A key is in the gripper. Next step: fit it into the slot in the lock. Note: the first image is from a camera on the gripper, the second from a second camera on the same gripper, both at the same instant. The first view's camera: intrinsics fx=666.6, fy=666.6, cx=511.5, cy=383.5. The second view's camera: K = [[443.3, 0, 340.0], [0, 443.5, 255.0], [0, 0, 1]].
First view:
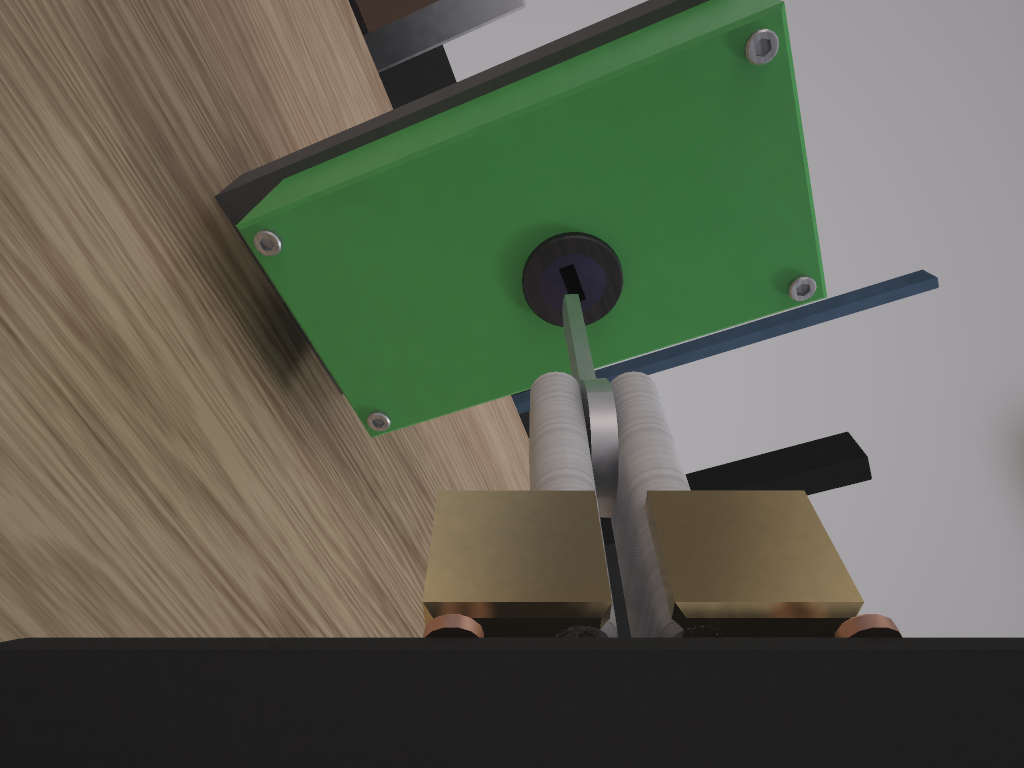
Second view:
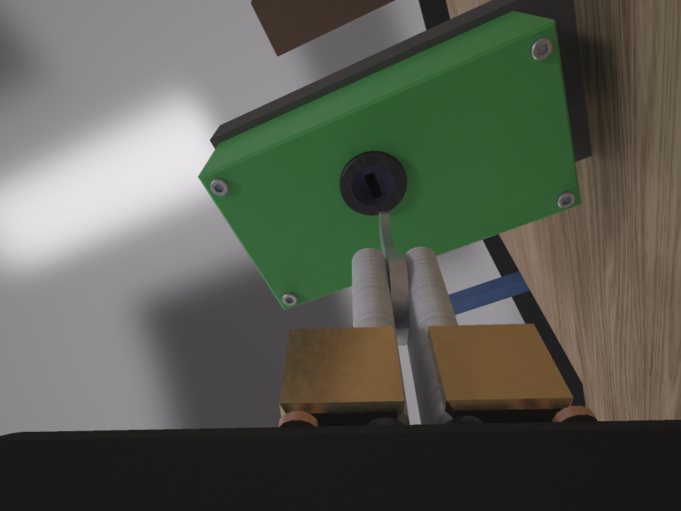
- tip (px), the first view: (569, 306)
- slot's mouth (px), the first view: (572, 284)
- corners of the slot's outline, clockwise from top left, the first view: (558, 268), (573, 263), (586, 299), (572, 304)
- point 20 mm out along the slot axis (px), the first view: (577, 328)
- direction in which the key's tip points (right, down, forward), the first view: [-0.02, -0.58, 0.81]
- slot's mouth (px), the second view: (373, 186)
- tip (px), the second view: (383, 215)
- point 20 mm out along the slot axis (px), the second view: (379, 213)
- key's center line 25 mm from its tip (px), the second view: (389, 257)
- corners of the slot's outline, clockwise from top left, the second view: (363, 176), (373, 172), (382, 195), (373, 199)
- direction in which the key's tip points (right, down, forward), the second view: [0.02, -0.51, 0.86]
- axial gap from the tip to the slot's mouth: 15.8 mm
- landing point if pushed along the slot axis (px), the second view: (378, 193)
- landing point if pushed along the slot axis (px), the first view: (565, 272)

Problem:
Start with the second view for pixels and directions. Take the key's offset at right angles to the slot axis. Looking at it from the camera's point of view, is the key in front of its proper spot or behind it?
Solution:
behind

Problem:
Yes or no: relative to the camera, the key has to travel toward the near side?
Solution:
Yes

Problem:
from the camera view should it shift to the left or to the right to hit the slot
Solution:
to the left

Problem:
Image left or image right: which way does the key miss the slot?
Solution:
Image right

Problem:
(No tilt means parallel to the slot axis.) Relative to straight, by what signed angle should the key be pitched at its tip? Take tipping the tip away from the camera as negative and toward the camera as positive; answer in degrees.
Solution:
+2°

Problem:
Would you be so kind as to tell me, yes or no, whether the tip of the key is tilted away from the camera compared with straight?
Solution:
Yes

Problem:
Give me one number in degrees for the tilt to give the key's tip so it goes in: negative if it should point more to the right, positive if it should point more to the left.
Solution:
+2°

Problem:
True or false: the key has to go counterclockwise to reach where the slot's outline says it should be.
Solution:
True.

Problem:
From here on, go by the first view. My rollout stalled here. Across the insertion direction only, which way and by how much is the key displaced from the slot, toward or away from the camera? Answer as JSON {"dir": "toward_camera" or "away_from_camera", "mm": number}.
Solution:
{"dir": "toward_camera", "mm": 2.9}

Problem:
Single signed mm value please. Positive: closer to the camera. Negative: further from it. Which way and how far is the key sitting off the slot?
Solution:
2.9
